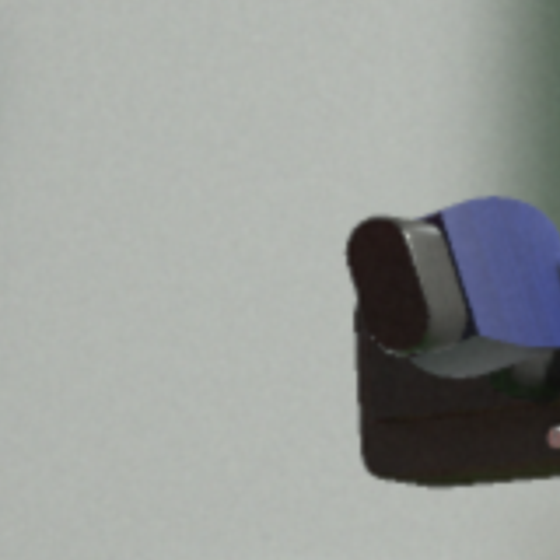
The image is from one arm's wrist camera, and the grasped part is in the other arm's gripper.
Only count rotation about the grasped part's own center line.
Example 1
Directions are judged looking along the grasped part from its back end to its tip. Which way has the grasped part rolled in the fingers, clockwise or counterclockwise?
Clockwise
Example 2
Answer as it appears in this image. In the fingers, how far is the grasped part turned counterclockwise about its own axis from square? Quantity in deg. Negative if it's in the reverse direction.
12
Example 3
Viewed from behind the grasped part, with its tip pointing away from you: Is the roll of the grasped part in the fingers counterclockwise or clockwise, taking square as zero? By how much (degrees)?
Clockwise, 12 degrees
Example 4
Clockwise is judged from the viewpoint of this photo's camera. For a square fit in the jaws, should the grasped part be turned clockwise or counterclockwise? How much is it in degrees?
Clockwise, 12 degrees
